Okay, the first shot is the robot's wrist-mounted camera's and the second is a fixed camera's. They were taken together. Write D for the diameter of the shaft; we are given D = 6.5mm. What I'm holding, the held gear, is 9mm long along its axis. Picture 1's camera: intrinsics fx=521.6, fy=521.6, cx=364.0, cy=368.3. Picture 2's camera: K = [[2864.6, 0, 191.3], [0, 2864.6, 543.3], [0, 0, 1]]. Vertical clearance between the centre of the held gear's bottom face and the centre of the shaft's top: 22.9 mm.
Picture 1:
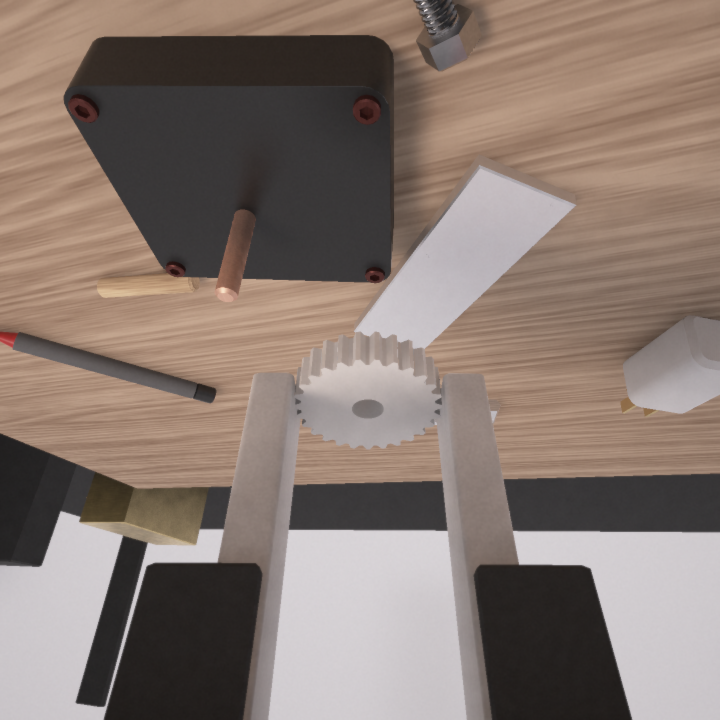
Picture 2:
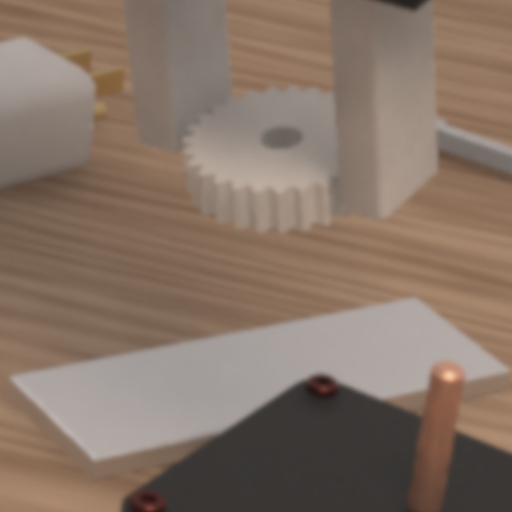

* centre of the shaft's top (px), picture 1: (225, 297)
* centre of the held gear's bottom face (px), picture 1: (368, 381)
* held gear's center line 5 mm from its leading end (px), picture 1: (367, 397)
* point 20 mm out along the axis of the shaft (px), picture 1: (210, 359)
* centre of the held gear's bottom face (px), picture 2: (283, 177)
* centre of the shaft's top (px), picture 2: (449, 366)
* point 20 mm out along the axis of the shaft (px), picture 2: (466, 270)
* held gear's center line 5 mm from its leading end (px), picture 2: (282, 155)
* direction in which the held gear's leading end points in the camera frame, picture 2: [0.08, 0.76, 0.64]
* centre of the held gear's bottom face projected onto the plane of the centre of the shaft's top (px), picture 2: (269, 286)
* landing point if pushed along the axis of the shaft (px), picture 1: (373, 308)

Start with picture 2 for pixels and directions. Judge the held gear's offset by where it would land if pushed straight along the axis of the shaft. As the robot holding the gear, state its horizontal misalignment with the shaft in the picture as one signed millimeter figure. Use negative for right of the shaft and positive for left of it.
+35.9 mm

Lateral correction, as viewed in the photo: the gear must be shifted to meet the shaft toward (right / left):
Right

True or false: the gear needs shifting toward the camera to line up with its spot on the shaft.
True

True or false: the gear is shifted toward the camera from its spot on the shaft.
False

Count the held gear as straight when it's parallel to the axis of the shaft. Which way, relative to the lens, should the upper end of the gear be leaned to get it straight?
Away from the lens

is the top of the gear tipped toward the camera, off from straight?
yes

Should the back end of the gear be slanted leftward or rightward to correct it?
It should be slanted rightward.

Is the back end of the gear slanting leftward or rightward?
It slants leftward.
